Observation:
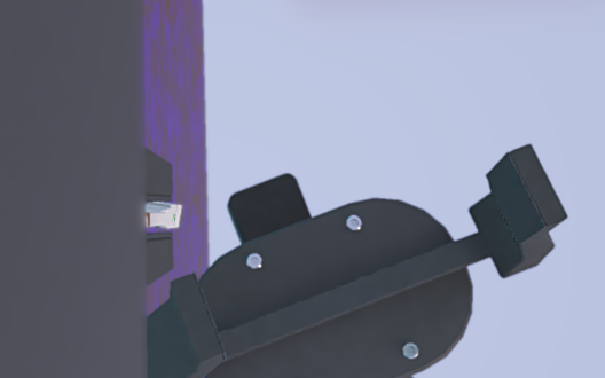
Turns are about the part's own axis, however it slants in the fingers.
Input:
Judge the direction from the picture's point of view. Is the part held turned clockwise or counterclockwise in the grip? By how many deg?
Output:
8.9° clockwise
